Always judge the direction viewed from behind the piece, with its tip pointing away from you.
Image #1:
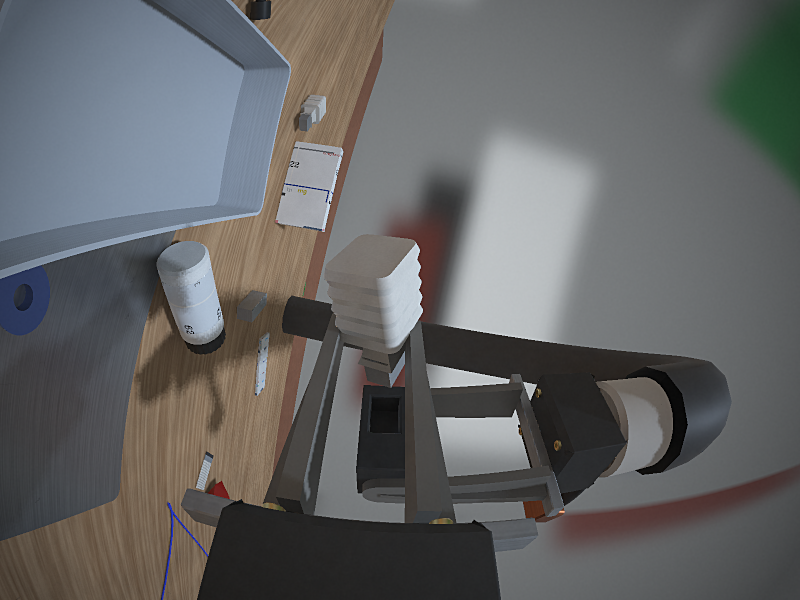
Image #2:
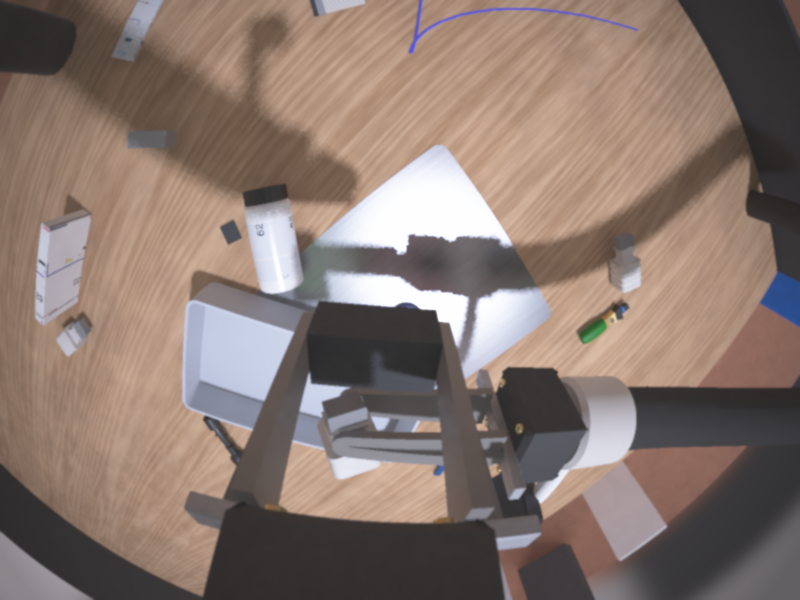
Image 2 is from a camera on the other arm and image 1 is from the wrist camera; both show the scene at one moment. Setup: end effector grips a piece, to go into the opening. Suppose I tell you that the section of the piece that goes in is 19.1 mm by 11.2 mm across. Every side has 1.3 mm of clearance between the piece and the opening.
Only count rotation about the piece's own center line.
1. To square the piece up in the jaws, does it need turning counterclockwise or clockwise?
counterclockwise
